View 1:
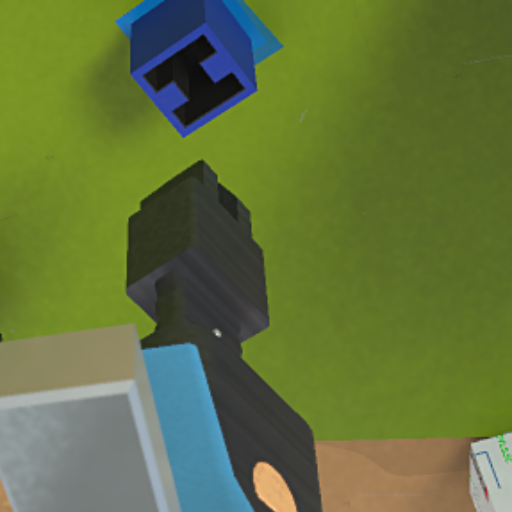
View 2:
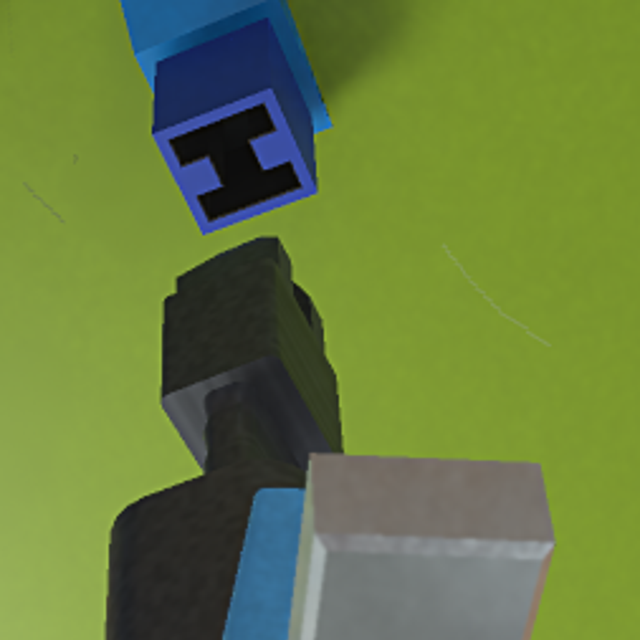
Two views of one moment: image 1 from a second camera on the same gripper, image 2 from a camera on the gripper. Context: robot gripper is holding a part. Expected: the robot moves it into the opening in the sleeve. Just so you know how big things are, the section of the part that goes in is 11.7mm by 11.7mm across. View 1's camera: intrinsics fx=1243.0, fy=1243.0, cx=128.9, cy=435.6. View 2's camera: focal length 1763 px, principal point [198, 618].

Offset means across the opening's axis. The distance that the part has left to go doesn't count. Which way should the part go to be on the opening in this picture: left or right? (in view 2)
left
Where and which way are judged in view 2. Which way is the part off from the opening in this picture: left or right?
right
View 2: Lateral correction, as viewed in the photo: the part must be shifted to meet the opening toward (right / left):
Left
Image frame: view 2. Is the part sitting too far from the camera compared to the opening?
No
